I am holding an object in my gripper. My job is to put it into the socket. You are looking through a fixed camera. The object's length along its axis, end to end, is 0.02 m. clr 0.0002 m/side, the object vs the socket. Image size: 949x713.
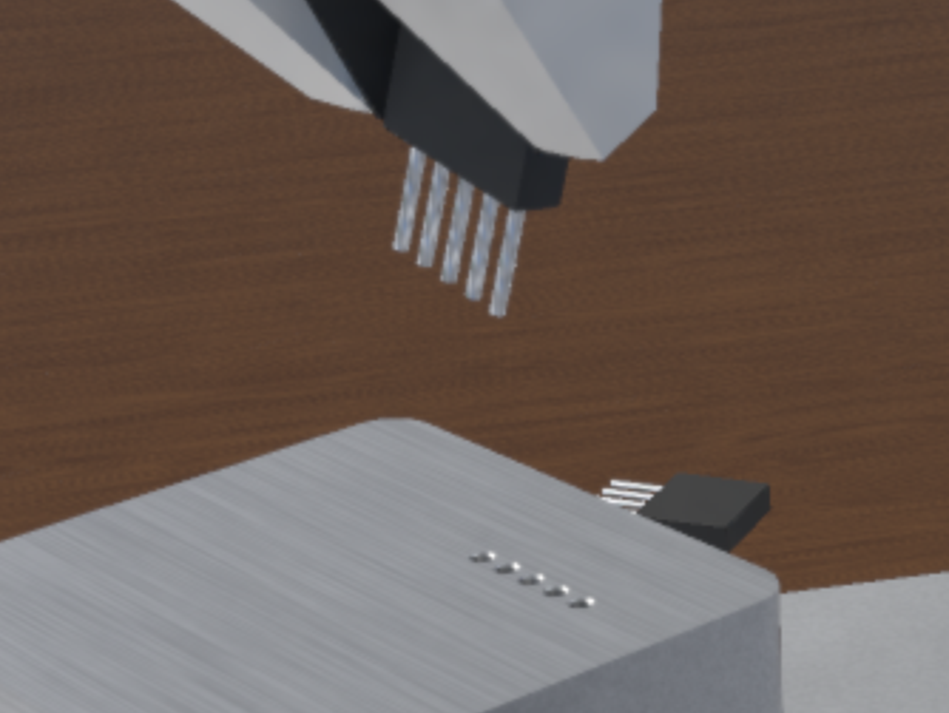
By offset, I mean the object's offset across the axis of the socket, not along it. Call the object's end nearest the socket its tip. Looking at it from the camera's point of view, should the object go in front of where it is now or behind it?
front

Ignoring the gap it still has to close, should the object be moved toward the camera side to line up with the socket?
Yes

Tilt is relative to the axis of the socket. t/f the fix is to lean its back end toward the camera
false

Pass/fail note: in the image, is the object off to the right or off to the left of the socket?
Off to the left

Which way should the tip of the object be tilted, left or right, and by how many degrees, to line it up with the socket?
Right, 13 degrees

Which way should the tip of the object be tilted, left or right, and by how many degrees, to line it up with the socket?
Right, 13 degrees
